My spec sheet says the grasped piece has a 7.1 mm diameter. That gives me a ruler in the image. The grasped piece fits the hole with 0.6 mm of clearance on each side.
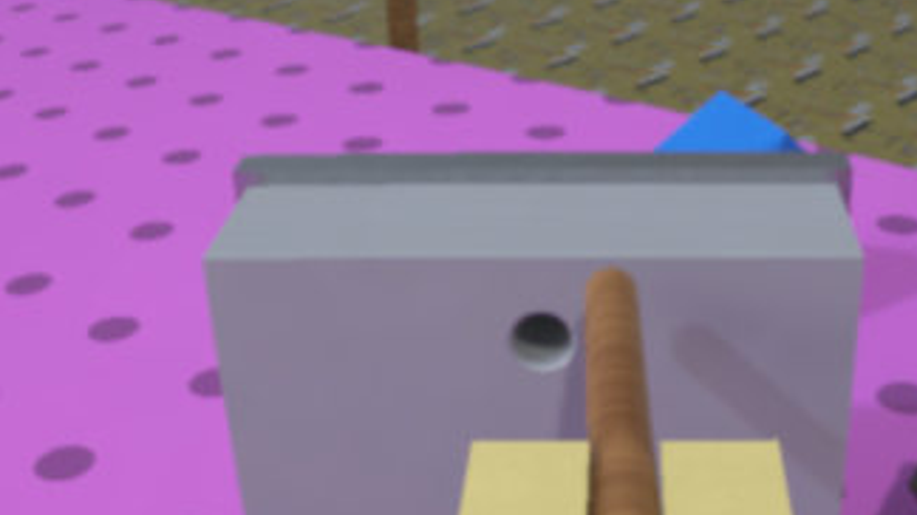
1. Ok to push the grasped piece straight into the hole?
No. Tilt the grasped piece's back end 2.6° away from the camera, pivoting on its leading end. Shift the grasped piece 8.9 mm left and 11.3 mm away from the camera. Then push it straight in.
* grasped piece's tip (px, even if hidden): (611, 291)
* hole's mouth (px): (542, 341)
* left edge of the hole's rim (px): (512, 339)
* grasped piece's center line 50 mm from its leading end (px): (623, 494)
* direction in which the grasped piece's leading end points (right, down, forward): [-0.05, -0.40, 0.91]
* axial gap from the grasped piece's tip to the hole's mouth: 5.3 mm
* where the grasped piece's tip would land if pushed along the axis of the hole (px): (611, 273)
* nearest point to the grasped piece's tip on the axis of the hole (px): (540, 360)
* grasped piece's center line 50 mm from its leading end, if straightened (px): (607, 512)
